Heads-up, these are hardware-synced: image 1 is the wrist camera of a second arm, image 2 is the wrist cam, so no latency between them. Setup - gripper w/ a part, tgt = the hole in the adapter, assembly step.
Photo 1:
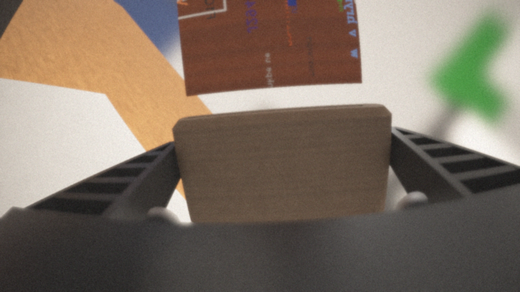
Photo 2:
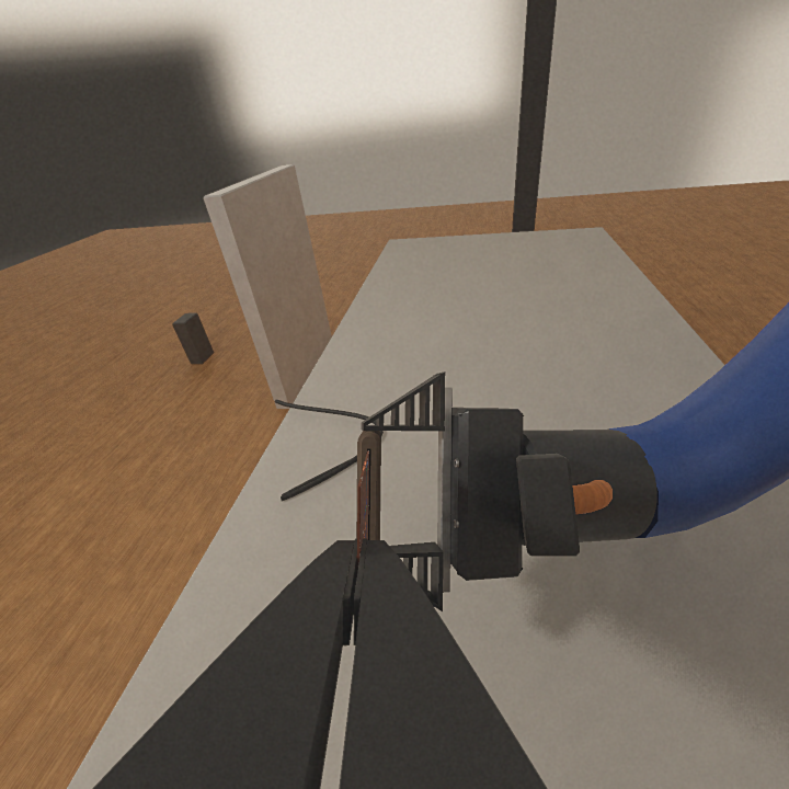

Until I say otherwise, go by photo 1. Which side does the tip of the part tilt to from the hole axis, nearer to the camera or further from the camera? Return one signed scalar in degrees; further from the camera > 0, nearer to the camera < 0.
0.2
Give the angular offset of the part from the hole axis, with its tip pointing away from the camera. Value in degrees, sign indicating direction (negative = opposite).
0.2
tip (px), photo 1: (273, 87)
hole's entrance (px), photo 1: (274, 110)
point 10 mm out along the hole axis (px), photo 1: (271, 77)
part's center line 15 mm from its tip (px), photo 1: (269, 37)
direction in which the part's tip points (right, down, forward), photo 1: [0.09, 0.96, 0.28]
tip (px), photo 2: (367, 502)
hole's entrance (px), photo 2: (368, 500)
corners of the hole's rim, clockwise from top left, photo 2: (366, 449), (370, 449), (369, 550), (365, 550)
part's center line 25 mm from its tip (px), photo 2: (365, 516)
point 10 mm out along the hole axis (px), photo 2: (367, 504)
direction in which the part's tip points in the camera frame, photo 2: [-0.03, 0.01, 1.00]
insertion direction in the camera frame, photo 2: [-0.03, 0.01, 1.00]
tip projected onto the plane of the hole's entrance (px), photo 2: (368, 499)
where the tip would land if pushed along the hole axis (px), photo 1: (275, 110)
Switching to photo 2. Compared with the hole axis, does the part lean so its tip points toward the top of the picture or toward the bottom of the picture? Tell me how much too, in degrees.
down, 0.1°
